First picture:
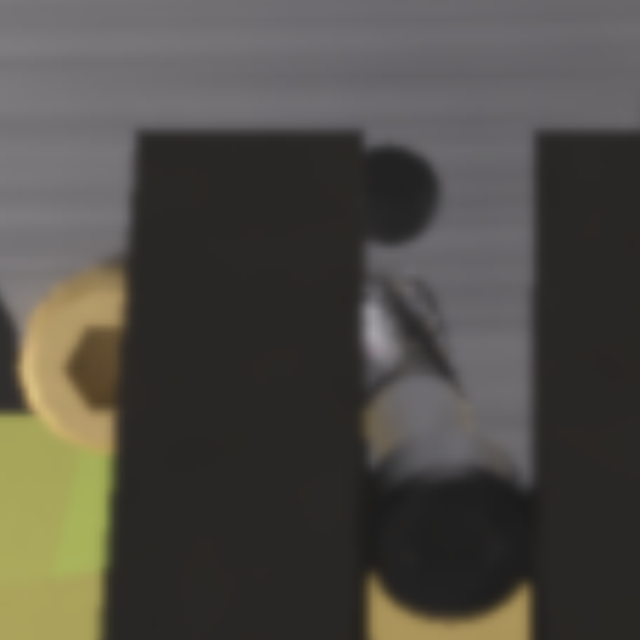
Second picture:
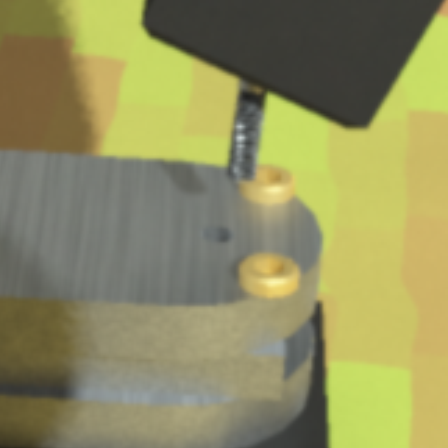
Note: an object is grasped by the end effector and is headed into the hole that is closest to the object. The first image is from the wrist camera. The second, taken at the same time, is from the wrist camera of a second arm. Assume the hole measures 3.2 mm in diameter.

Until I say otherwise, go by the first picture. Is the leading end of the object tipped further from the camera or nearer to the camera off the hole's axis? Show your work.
Leading end at [387, 311]
10 mm back along its center line: [421, 432]
If it were straight, that would be at [382, 411]
The difference has a component of 20.4 px further from the camera
At about 34.29 px/mm, that's 20.4 / 34.29 = 0.6 mm
Its rear end leans asin(0.6 / 10) = 3° that way, so its leading end points nearer to the camera
=> nearer
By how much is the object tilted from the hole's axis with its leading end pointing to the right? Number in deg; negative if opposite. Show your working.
Leading end at [387, 311]
10 mm back along its center line: [421, 432]
If it were straight, that would be at [382, 411]
The difference has a component of 39.8 px to the right
At about 35.91 px/mm, that's 39.8 / 35.91 = 1.1 mm
Its rear end leans asin(1.1 / 10) = 6° that way, so its leading end points to the left
=> -6
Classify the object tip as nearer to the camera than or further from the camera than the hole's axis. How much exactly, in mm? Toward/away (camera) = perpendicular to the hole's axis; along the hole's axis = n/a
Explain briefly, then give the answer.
The first picture: leading end at [387, 311], hole at [389, 195]
The second picture: leading end at [240, 177], hole at [217, 234]
Let g be the gap along the axis, d the offset away from the first picture's camera, and s the offset to the right in the first picture
s ≈ 0.1 mm
In the first picture it looks 3.4 mm out along the axis: 0.26 g + 0.97 d = 3.4
In the second picture it looks 5.7 mm out along the axis: 0.87 g - 0.02 d + 0.49 s = 5.7
Solving: g = 6.5 mm, d = 1.8 mm
=> 1.8 mm further
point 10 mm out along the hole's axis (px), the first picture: [385, 284]
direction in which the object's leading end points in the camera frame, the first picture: [-0.11, -0.39, 0.91]
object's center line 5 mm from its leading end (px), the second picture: [247, 129]
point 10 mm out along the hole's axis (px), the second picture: [223, 143]
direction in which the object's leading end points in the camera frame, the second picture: [-0.12, 0.91, 0.41]
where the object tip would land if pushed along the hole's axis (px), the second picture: [236, 235]
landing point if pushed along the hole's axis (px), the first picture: [389, 253]
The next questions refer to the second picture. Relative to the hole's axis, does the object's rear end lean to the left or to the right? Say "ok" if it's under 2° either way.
right
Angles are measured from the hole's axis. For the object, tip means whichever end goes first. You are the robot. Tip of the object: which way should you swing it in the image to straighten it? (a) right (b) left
a
